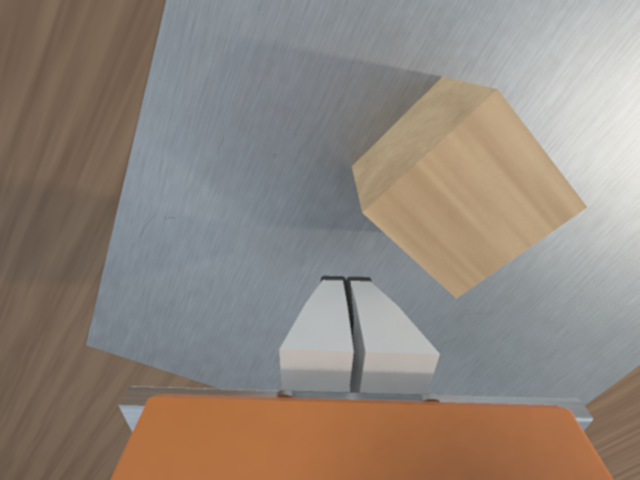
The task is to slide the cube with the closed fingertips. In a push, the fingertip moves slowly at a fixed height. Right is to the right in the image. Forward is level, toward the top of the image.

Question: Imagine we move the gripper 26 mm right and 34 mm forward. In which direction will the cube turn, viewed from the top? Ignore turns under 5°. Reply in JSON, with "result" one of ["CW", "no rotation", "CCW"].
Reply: {"result": "CW"}

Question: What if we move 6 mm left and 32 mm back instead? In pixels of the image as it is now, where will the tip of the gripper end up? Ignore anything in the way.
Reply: (327, 352)

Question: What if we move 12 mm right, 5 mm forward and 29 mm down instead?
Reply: (369, 243)
